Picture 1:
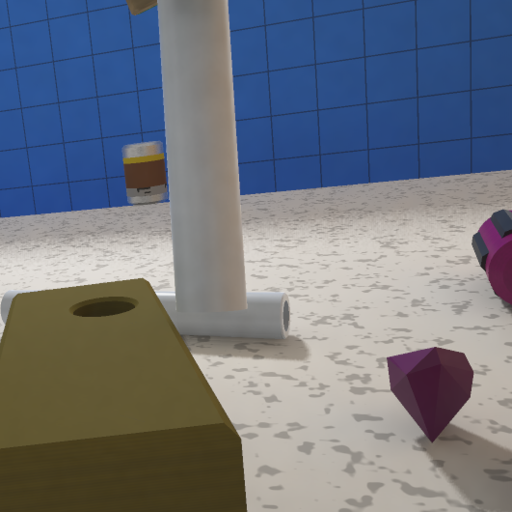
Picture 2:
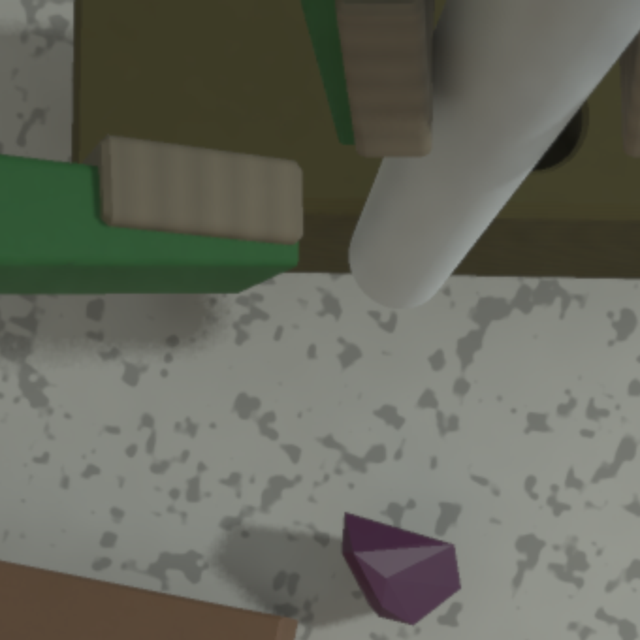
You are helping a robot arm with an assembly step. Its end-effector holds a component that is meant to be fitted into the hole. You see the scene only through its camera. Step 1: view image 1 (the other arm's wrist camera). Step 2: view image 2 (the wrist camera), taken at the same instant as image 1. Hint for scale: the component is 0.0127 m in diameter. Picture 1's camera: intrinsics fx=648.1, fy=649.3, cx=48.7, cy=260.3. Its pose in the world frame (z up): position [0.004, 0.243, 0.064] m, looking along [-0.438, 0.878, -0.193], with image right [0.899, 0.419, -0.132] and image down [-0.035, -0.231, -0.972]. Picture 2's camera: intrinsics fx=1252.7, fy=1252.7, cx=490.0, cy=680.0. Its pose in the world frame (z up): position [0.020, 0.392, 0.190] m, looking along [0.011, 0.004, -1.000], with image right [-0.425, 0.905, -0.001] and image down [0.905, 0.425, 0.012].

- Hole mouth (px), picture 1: [103, 306]
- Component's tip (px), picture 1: [211, 309]
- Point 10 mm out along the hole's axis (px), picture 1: [98, 260]
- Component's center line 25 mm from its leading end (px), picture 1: [203, 174]
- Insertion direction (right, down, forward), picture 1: [0.13, 0.97, 0.19]
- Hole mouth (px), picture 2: [532, 117]
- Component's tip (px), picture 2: [398, 258]
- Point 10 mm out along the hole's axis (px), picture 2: [534, 81]
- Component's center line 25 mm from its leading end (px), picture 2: [430, 202]
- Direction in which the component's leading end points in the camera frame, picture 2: [-0.21, -0.08, 0.97]
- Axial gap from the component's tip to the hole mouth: 2 mm
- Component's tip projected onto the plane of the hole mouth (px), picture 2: [399, 262]
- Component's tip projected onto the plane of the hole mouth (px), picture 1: [212, 317]
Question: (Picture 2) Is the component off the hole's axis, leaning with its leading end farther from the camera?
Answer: Yes
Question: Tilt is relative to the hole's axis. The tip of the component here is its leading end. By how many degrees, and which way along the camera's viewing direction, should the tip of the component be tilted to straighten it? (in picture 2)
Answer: 4.9° toward the camera
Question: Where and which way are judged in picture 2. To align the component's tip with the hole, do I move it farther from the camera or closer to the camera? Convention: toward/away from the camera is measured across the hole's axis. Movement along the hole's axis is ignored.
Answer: Farther
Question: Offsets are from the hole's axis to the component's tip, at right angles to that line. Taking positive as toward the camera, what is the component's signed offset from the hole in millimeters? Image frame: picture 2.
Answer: +18 mm
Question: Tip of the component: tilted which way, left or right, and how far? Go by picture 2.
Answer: 12.0° to the left
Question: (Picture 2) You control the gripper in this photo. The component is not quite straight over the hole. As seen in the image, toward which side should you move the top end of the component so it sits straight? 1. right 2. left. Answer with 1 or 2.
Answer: 2
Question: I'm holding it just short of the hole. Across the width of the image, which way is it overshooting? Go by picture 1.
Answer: To the right.
